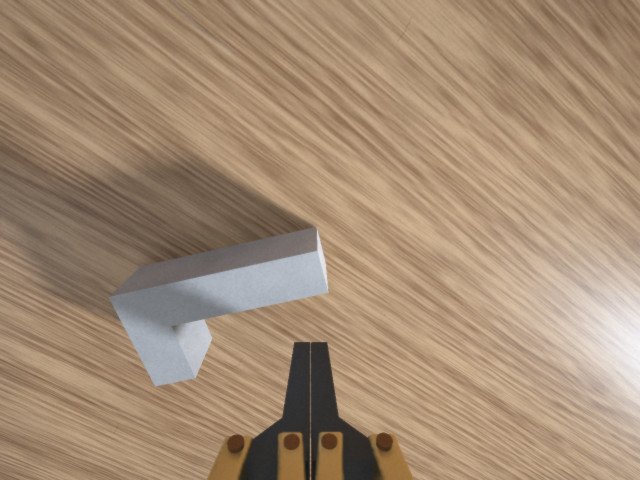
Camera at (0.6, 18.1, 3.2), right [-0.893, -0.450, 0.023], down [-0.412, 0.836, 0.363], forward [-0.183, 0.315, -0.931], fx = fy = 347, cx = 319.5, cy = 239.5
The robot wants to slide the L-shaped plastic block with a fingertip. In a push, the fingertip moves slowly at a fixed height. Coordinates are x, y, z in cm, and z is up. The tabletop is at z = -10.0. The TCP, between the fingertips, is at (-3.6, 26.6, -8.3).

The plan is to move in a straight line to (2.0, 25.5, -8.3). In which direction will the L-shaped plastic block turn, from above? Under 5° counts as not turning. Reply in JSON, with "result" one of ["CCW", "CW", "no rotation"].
{"result": "CCW"}
